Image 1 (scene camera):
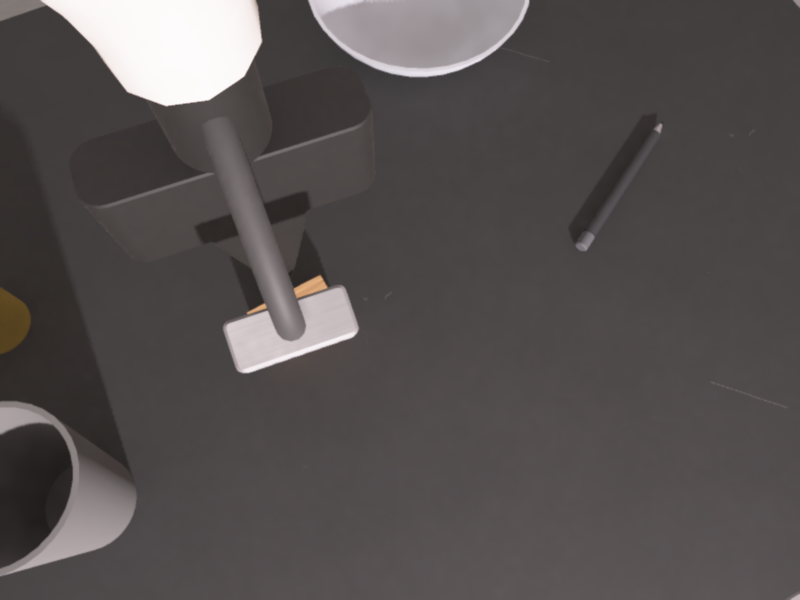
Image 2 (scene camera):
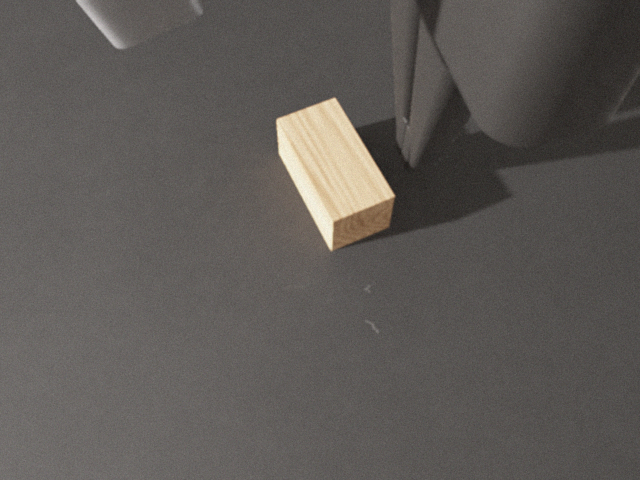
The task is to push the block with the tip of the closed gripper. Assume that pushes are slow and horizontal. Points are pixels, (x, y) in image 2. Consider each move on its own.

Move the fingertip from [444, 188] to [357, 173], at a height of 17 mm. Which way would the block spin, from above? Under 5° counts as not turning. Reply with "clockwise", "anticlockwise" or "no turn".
clockwise

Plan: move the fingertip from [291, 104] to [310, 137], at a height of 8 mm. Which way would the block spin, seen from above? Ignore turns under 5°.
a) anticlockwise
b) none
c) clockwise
b

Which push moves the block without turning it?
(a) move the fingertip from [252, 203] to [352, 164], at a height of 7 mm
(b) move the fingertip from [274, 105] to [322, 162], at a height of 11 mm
(b)

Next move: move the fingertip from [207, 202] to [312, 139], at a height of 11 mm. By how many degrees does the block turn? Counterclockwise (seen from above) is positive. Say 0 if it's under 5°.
-36

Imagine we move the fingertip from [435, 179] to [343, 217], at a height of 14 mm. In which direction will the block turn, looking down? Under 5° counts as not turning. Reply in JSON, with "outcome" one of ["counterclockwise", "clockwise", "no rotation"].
{"outcome": "clockwise"}

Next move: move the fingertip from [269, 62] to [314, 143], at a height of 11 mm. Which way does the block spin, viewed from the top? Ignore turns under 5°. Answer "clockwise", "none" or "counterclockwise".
none
